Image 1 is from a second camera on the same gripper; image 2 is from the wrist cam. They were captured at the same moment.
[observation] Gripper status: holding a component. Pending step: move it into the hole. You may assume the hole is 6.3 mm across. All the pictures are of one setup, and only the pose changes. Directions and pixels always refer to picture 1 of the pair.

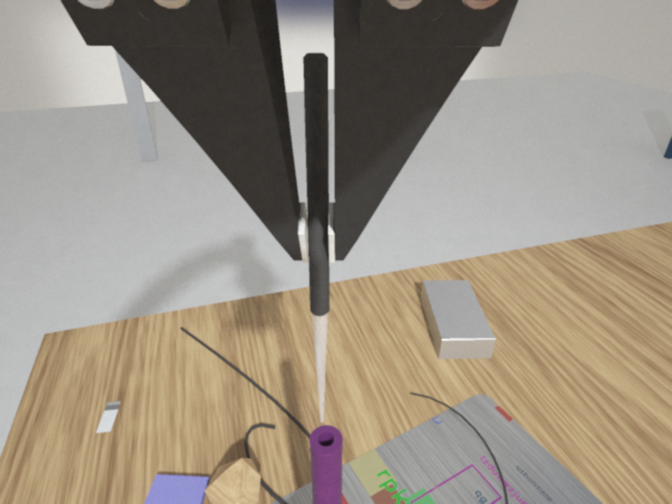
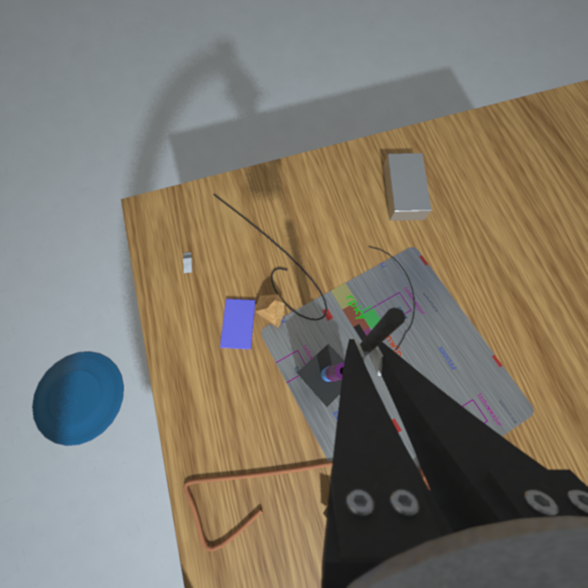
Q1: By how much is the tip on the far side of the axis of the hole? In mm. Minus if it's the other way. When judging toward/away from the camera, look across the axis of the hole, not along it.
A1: 0
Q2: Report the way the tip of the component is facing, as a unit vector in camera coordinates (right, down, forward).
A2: [0.00, 0.90, 0.43]

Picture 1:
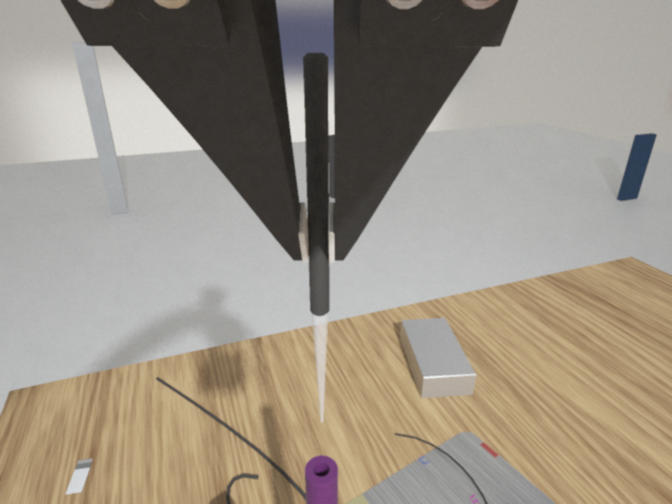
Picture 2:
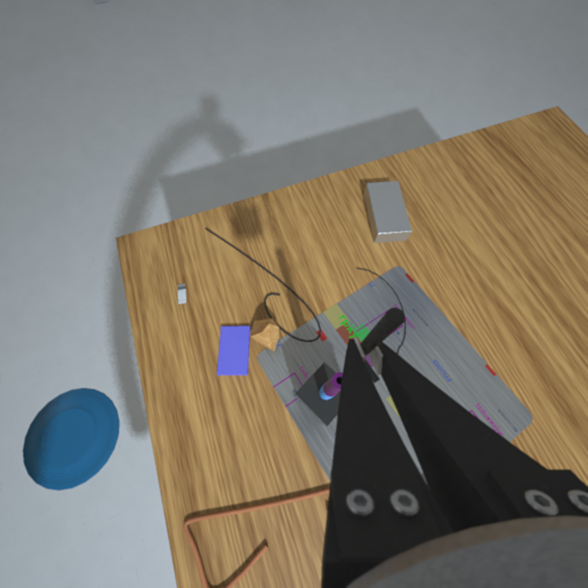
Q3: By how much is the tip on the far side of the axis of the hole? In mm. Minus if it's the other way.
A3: 5
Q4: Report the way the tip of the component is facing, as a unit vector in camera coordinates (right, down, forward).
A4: [0.00, 0.90, 0.43]

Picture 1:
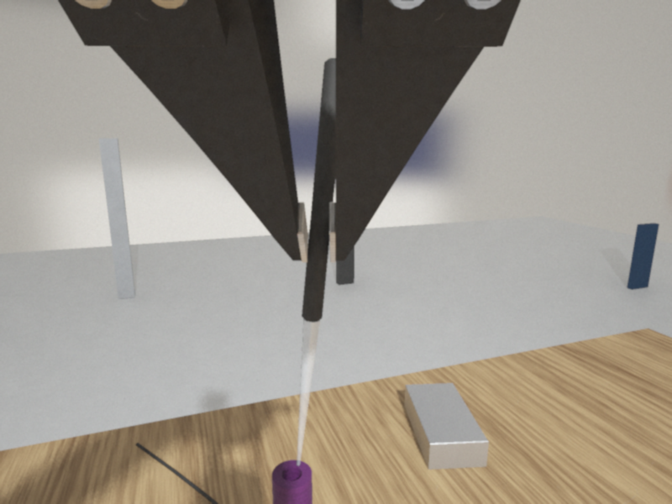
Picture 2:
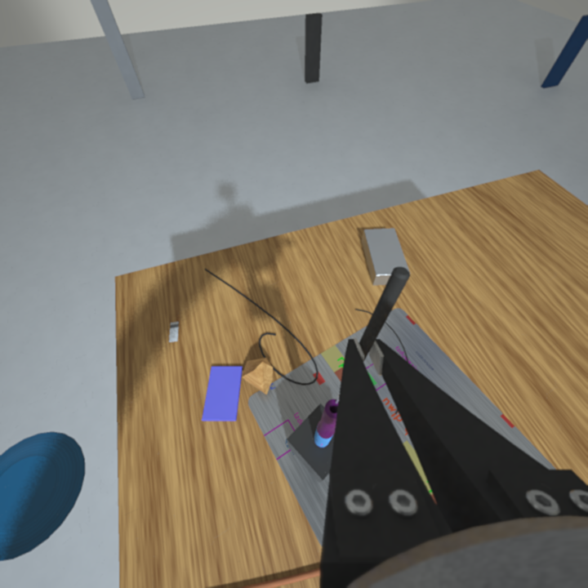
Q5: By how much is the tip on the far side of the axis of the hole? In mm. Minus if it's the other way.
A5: 4
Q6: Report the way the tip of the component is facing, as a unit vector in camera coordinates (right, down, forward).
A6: [-0.10, 0.99, 0.12]

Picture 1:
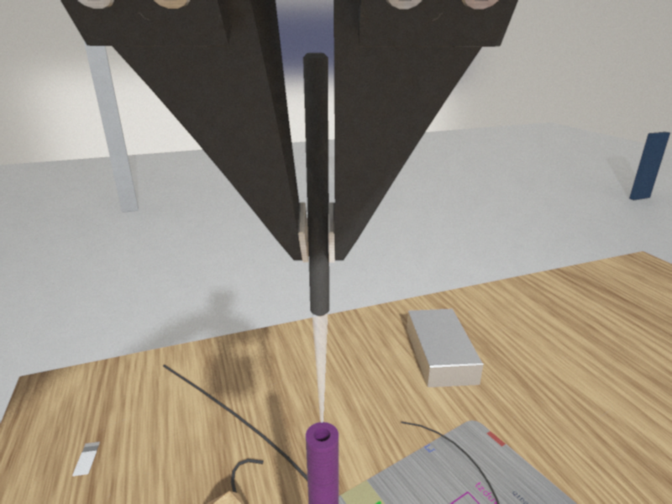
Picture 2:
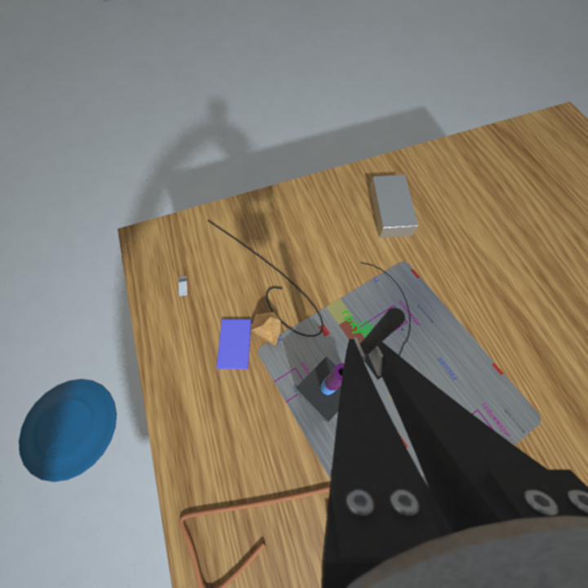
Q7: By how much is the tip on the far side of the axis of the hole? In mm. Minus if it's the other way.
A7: 0
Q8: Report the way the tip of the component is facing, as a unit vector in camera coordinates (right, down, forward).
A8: [0.00, 0.90, 0.43]
